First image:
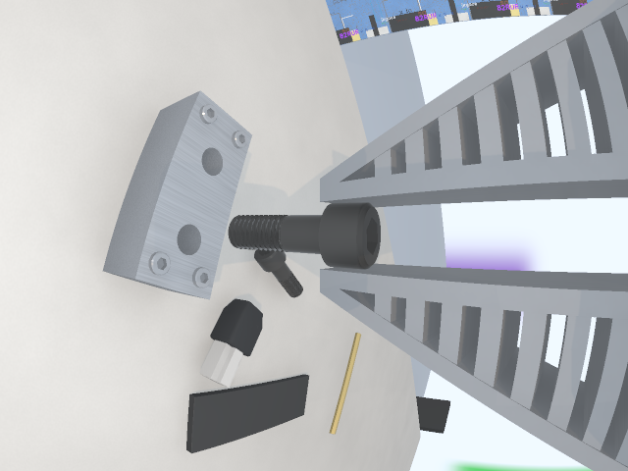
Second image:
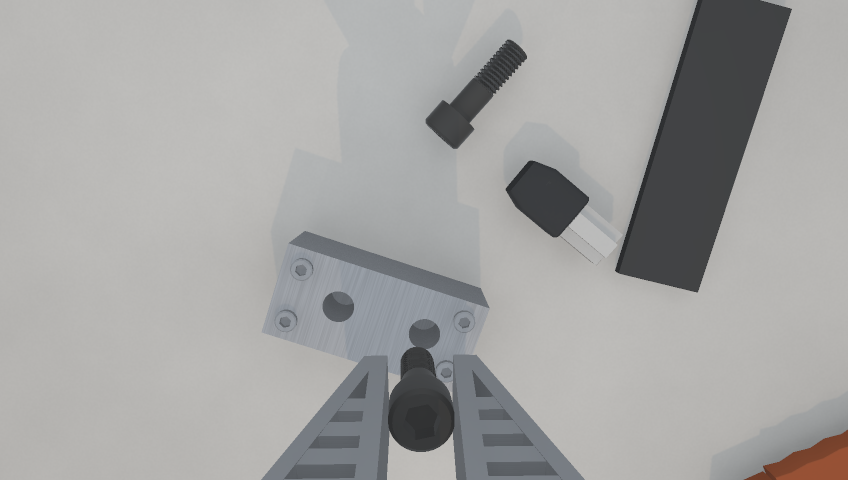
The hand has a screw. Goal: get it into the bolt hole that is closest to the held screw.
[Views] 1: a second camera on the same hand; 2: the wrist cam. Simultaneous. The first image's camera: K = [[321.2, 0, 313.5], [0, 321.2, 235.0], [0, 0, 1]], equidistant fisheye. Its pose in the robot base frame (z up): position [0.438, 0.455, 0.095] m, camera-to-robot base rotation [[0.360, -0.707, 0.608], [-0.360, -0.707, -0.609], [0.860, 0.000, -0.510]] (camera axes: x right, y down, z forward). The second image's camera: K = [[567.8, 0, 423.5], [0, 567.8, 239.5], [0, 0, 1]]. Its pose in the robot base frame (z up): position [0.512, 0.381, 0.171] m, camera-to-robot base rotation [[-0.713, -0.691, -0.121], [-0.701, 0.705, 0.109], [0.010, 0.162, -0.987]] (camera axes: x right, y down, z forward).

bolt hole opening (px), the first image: (189, 239)
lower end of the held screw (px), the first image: (238, 231)
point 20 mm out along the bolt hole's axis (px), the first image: (241, 240)
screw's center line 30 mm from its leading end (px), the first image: (360, 235)
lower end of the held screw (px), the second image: (416, 361)
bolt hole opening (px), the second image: (424, 334)
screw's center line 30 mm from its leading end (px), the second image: (421, 416)
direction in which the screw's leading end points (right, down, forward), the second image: [-0.04, -0.13, 0.99]
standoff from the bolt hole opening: 0.0195 m
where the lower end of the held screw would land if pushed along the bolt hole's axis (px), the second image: (417, 335)
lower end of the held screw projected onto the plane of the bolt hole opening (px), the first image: (188, 232)
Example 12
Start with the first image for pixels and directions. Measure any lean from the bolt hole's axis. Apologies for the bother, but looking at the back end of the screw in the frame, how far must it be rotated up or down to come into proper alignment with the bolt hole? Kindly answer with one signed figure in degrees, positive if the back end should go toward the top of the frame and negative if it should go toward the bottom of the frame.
+2°
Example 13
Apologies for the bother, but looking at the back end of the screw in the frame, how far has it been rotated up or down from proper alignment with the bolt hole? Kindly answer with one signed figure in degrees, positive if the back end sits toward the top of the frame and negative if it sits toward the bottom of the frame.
-2°
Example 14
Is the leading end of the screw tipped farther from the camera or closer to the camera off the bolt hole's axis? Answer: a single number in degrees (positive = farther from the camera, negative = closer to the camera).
-2
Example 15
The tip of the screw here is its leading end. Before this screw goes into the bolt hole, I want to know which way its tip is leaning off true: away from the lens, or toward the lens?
Toward the lens
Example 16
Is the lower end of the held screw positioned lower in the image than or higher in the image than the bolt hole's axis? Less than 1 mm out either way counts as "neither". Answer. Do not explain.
higher
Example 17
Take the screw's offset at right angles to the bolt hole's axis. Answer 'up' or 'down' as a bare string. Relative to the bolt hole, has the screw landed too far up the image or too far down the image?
up
